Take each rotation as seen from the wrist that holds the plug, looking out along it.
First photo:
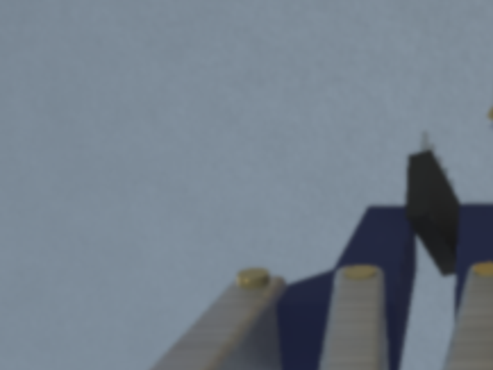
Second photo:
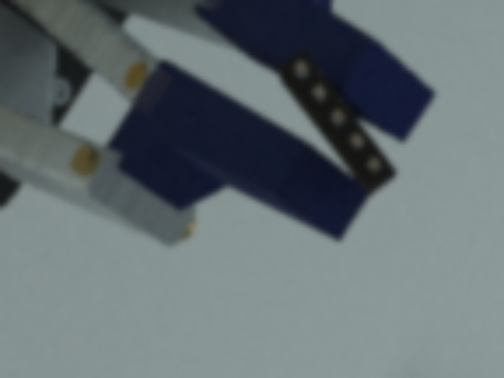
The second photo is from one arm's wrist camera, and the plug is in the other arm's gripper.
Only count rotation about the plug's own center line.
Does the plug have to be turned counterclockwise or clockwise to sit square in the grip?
clockwise
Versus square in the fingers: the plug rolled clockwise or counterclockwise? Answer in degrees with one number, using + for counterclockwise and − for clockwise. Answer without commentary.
18
